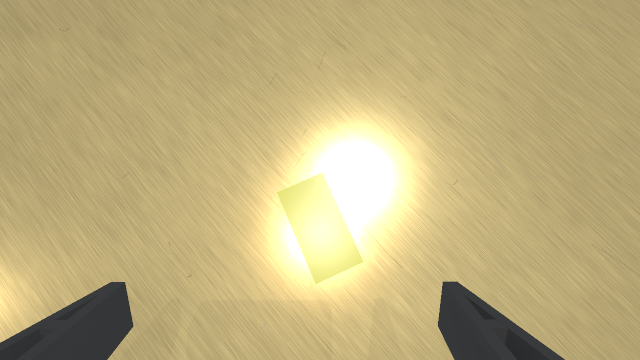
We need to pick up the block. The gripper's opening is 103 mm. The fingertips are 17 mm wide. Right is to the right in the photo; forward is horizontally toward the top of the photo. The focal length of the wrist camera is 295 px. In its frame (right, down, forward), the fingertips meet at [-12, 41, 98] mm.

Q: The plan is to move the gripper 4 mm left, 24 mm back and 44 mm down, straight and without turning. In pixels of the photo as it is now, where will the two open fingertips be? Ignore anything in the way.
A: [174, 336] and [396, 335]

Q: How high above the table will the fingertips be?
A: 34 mm

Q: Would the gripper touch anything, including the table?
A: No.
